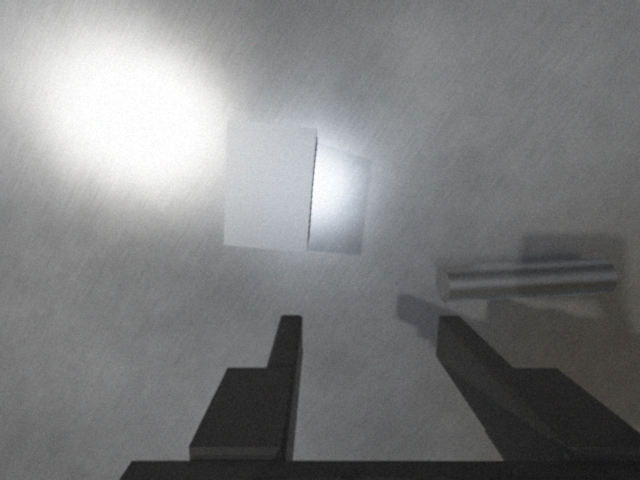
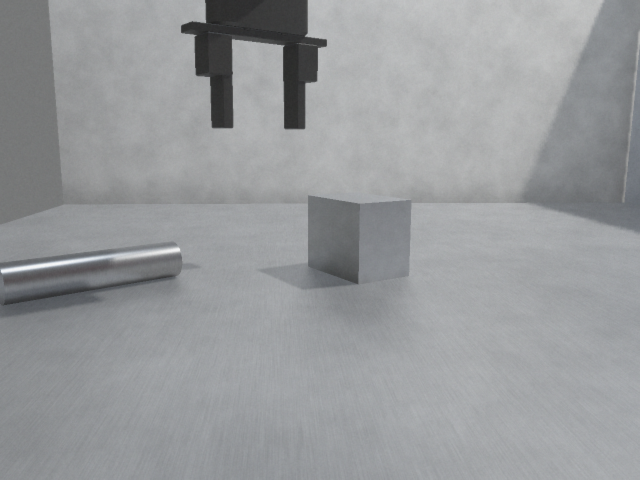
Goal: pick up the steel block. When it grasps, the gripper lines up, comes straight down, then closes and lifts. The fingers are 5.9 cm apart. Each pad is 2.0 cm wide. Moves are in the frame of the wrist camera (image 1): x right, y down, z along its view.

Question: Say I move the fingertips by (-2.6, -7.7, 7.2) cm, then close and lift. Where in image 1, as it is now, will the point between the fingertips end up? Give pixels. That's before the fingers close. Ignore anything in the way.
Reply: (313, 189)

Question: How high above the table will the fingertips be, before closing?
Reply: 2.8 cm

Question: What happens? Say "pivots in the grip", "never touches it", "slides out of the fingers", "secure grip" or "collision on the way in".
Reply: collision on the way in
